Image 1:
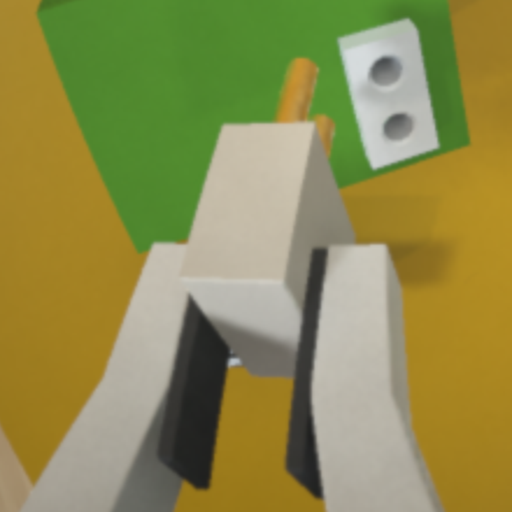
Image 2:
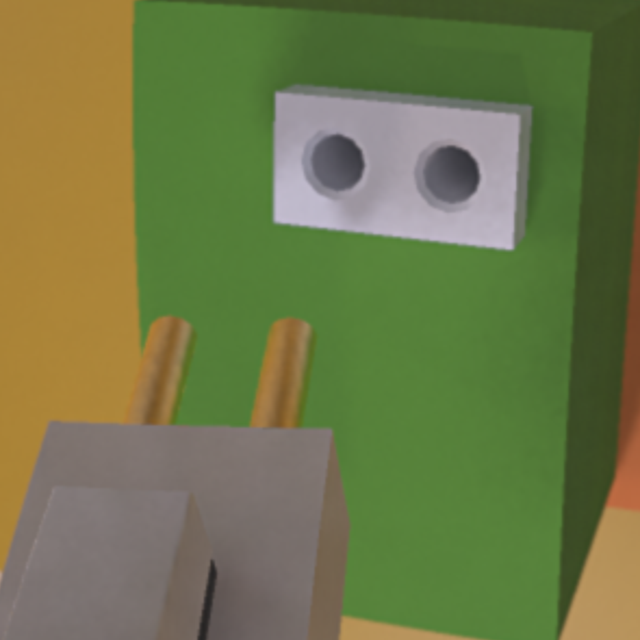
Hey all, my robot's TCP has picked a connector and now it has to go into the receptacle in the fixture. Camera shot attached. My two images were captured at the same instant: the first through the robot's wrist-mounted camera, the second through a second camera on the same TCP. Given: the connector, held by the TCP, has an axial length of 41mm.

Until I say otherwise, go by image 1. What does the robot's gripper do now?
Tilt the connector's back end 26° to the right and 8° nearer to the camera, pivoting on its leading end. Shift the connector 12 mm to the right and 15 mm further from the camera. Then push it straight in.
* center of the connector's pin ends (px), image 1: (312, 98)
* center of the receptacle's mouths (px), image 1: (393, 101)
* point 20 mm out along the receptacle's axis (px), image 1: (429, 159)
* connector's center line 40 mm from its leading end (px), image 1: (266, 326)
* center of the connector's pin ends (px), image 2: (232, 334)
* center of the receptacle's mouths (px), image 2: (391, 170)
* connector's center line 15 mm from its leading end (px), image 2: (205, 455)
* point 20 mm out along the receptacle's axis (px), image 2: (315, 220)
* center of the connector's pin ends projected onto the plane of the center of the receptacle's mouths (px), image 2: (279, 298)
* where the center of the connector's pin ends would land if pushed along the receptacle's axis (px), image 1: (299, 66)

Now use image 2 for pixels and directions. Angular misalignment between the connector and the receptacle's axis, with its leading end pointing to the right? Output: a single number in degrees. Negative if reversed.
-10

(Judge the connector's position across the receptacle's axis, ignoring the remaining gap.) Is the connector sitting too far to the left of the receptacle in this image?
Yes

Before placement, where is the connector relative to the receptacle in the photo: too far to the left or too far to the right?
It's too far to the left.
